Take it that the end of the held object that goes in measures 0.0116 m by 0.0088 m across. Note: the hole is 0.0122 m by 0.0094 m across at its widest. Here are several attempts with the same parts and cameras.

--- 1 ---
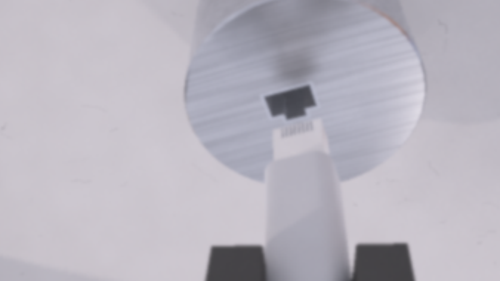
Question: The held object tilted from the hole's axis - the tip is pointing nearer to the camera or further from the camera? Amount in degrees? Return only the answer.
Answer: 0°
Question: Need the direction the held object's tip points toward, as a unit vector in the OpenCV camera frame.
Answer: [-0.03, -0.73, 0.68]
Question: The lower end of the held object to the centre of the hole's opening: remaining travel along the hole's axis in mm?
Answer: 14.3 mm

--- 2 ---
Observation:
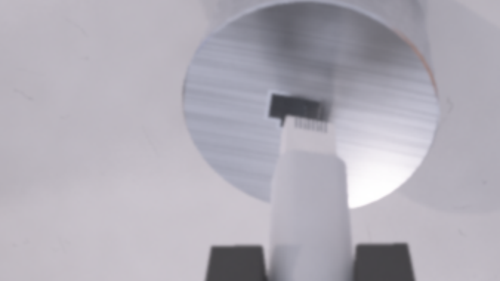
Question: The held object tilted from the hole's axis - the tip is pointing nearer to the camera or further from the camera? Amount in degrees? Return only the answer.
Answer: Nearer, 5°
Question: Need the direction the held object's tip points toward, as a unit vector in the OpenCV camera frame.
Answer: [0.01, -0.75, 0.66]
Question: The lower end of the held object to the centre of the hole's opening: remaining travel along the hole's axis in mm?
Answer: 3.9 mm

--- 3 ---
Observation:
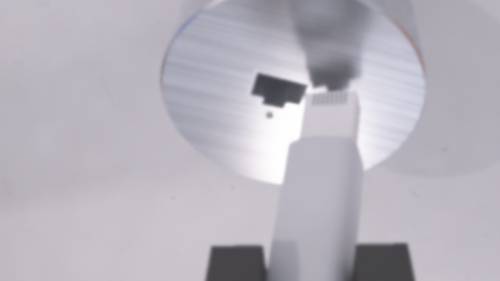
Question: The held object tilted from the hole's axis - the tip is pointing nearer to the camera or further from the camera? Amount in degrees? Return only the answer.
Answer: Nearer, 10°
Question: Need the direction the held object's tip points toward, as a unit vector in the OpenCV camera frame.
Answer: [0.14, -0.88, 0.46]
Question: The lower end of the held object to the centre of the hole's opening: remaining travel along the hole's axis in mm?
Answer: 4.3 mm
